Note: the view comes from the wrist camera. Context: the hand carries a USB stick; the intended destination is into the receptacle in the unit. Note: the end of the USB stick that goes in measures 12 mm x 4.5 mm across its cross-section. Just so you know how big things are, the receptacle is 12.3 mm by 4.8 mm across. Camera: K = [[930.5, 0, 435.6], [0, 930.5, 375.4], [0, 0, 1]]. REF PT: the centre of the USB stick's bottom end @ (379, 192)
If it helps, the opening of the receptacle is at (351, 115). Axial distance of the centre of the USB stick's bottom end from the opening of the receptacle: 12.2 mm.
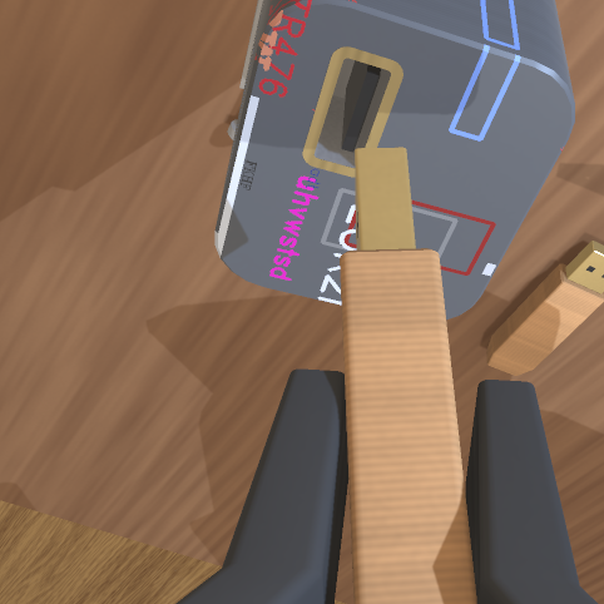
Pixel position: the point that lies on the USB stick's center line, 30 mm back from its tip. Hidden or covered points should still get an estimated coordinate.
(401, 494)
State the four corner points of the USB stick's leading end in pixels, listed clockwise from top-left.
(354, 146), (406, 145), (401, 233), (355, 234)
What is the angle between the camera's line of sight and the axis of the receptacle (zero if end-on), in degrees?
35°
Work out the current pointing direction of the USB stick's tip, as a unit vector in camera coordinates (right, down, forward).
[-0.09, -0.86, 0.50]
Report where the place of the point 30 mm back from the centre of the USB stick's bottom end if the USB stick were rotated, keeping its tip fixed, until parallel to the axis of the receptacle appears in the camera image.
(370, 461)
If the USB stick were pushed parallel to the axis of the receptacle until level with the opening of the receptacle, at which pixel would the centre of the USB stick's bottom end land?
(382, 114)
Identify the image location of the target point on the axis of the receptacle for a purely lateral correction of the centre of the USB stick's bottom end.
(345, 194)
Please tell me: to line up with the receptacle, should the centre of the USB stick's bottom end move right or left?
left
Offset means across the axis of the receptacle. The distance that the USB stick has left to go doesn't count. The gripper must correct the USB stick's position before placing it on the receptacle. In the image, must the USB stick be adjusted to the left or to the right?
To the left
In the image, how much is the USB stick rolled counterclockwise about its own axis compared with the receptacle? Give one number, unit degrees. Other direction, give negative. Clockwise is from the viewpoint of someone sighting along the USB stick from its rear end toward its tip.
16
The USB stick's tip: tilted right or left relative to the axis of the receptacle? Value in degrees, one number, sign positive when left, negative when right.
5
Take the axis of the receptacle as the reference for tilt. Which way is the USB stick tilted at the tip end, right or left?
Left
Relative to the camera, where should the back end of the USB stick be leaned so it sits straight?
Toward the camera
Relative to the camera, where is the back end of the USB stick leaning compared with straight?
Away from the camera
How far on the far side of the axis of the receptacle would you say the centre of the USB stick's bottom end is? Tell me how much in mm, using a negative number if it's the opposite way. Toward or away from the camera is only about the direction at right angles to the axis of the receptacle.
-0.5
